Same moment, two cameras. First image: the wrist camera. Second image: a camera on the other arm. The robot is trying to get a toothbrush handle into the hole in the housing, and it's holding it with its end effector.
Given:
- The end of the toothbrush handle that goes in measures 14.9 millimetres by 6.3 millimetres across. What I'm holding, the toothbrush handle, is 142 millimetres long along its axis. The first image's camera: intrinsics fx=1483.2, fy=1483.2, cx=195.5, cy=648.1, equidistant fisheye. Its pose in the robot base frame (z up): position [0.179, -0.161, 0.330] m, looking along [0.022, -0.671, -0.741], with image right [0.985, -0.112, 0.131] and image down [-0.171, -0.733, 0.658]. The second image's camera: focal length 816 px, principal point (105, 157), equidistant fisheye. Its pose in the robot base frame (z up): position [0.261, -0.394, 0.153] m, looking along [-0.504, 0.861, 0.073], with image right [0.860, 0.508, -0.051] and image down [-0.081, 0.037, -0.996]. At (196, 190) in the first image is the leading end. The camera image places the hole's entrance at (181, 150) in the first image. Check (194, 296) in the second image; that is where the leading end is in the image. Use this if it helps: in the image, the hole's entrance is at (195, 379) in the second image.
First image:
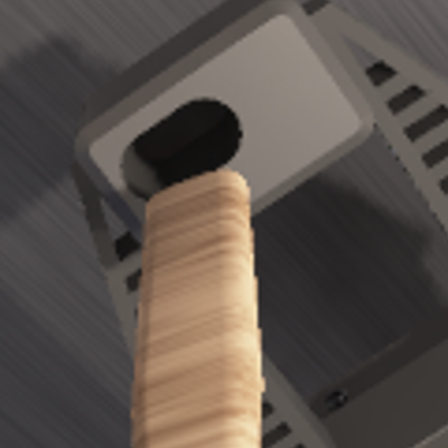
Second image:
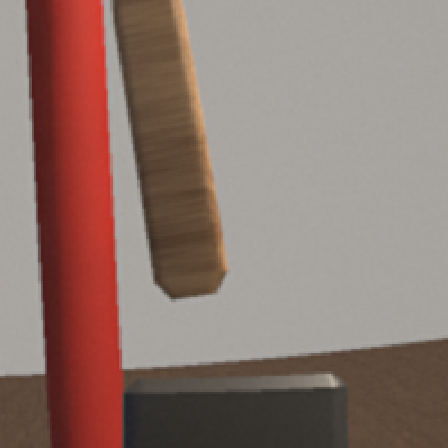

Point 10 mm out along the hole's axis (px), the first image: (183, 163)
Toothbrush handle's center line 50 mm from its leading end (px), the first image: (196, 363)
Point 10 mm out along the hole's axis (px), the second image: (194, 329)
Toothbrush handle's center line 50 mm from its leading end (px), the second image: (154, 50)
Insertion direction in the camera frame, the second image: [0.00, 0.96, -0.29]
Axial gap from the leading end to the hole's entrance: 16.0 mm
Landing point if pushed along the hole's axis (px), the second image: (195, 379)
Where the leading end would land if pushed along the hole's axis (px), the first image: (192, 167)
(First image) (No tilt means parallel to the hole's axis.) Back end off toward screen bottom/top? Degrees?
Toward screen bottom, 11°
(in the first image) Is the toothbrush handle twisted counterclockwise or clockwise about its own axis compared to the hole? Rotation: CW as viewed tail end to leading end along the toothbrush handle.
Clockwise
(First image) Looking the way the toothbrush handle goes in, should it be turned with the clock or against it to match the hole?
Against it
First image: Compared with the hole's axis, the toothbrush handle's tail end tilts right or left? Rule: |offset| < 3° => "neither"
neither
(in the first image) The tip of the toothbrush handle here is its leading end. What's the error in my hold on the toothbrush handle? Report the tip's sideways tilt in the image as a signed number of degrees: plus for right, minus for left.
2°
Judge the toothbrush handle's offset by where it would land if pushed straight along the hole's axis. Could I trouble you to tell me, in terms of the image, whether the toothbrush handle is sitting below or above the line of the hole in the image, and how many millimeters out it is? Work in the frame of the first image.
Below, 2.7 mm
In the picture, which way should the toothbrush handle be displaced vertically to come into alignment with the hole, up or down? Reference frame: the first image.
Up
